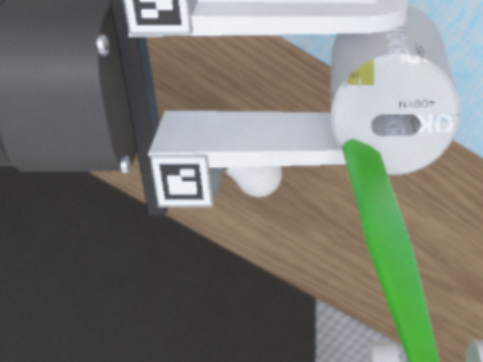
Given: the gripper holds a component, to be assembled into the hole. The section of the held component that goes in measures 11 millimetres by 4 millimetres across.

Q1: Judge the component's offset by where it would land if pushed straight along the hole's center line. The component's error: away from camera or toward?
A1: Away from the camera.

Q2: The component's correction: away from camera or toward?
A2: Toward the camera.

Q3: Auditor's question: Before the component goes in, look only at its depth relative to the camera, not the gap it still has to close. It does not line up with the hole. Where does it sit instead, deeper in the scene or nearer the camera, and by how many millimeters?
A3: Deeper in the scene, 2 mm

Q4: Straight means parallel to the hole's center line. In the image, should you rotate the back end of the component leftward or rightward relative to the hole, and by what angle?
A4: Leftward, 6°

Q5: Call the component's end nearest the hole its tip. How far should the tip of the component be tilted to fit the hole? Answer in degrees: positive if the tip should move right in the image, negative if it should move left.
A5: +6°

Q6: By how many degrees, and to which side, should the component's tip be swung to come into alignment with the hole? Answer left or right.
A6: 6 degrees, right

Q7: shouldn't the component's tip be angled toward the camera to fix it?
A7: yes

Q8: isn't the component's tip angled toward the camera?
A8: no

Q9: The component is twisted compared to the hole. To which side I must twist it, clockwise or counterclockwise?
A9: Counterclockwise

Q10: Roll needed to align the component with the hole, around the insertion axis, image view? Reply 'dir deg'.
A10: ccw 26

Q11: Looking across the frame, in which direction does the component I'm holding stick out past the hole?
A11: To the left.

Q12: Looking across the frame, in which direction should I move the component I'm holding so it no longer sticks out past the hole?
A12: To the right.

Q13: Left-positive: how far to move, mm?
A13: -10 mm
